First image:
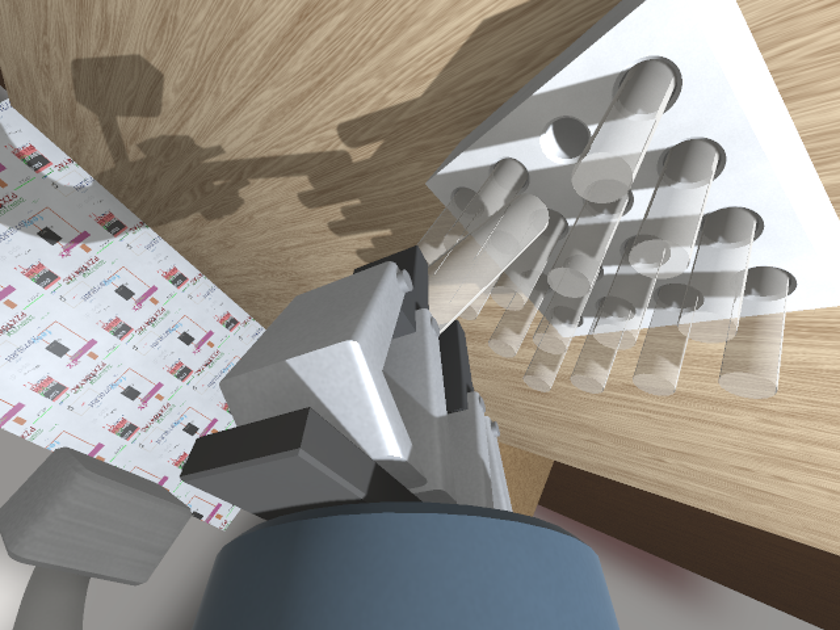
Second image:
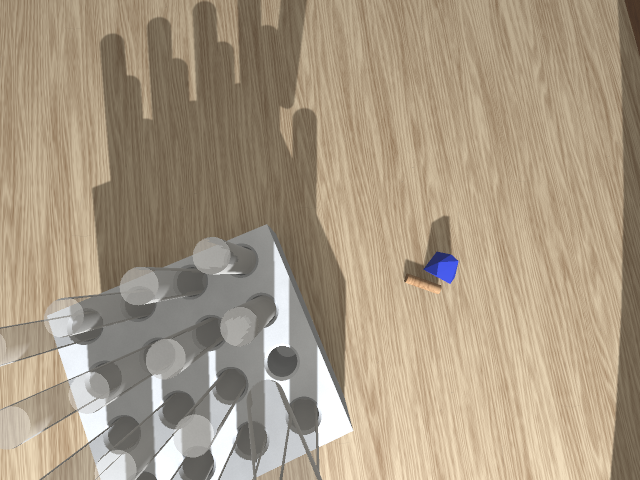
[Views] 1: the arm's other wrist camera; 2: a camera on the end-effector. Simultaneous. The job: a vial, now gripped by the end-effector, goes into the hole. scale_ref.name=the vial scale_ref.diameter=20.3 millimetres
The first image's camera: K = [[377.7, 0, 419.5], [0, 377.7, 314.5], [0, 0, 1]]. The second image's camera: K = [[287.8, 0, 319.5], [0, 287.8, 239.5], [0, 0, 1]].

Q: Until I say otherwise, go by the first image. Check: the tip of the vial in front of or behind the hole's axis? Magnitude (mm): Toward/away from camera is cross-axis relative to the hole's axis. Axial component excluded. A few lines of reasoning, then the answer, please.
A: The first image: leading end at [528, 214], hole at [565, 141]
The second image: leading end at [265, 398], hole at [282, 362]
Let g be the gap along the axis, d the offset away from the first image's camera, and s the offset to the right in the first image
s ≈ 3.3 mm
In the first image it looks 32.2 mm out along the axis: 0.55 g + 0.84 d - 0.01 s = 32.2
In the second image it looks -2.1 mm across the axis (right is positive): -0.93 d - 0.37 s = -2.1
Solving: g = 57.2 mm, d = 0.9 mm
So: Behind, 0.9 mm
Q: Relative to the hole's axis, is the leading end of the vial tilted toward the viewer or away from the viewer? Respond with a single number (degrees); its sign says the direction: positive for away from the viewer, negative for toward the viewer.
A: 11
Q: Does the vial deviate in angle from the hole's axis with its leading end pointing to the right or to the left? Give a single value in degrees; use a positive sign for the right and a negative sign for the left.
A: 10
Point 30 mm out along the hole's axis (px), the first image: [544, 174]
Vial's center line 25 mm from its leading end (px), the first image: [501, 238]
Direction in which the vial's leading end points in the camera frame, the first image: [0.61, -0.55, 0.57]
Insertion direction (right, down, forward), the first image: [0.50, -0.74, 0.44]
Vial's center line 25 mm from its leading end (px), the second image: [271, 420]
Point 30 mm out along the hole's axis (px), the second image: [277, 376]
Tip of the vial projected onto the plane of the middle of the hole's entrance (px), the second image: [278, 364]
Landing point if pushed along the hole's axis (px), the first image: [569, 145]
